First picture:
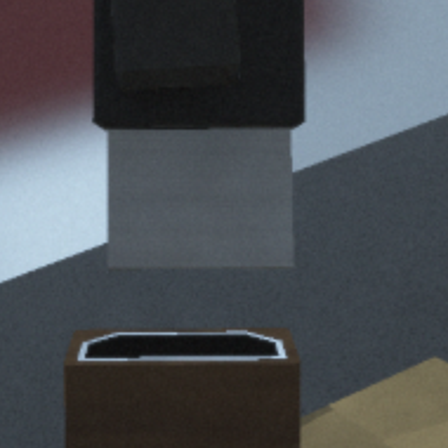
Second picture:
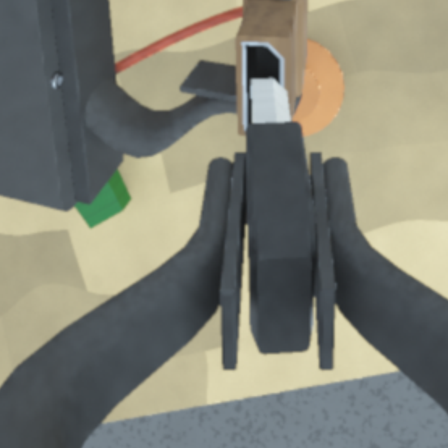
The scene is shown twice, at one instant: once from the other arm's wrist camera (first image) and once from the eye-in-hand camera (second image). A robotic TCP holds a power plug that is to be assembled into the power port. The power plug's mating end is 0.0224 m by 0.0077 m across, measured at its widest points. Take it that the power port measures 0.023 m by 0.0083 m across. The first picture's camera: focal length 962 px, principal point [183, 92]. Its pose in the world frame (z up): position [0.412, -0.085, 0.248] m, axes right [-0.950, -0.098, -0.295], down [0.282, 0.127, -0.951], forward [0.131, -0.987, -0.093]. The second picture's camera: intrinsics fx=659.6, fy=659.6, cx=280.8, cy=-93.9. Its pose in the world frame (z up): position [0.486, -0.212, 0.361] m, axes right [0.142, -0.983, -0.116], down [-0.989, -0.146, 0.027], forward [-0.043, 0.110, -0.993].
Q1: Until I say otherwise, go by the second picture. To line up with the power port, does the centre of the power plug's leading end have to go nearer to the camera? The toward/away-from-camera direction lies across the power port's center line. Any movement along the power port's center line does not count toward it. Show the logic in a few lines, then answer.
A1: The second picture: tip at [269, 121], power port at [263, 88]
The first picture: tip at [199, 266], power port at [181, 345]
Let g be the gap along the axis, d the offset away from the second picture's camera, and s the offset to the right in the second picture
s ≈ 2.9 mm
In the second picture it looks 6.6 mm out along the axis: 0.57 g + 0.82 d - 0.01 s = 6.6
In the first picture it looks 9.5 mm out along the axis: 0.94 g - 0.06 d + 0.33 s = 9.5
Solving: g = 9.2 mm, d = 1.7 mm
Answer: Yes

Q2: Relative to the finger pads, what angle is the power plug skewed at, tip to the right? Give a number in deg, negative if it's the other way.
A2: -4

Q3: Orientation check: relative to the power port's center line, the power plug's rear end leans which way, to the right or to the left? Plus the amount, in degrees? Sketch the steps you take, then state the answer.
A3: Tip at [269, 121]
30 mm back along its center line: [277, 225]
If it were straight, that would be at [249, 224]
The difference has a component of 28.3 px to the right
At about 5.55 px/mm, that's 28.3 / 5.55 = 5.1 mm
Its rear end leans asin(5.1 / 30) = 10° that way, so its tip points to the left
Answer: Right, 10°
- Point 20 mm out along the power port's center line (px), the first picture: [180, 183]
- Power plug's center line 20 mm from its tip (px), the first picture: [198, 105]
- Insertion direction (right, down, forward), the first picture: [0.01, 1.00, 0.08]
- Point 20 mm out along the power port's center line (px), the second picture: [250, 143]
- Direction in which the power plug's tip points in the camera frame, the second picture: [-0.07, -0.32, 0.95]
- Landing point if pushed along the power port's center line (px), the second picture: [274, 97]
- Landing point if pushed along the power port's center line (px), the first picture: [200, 338]
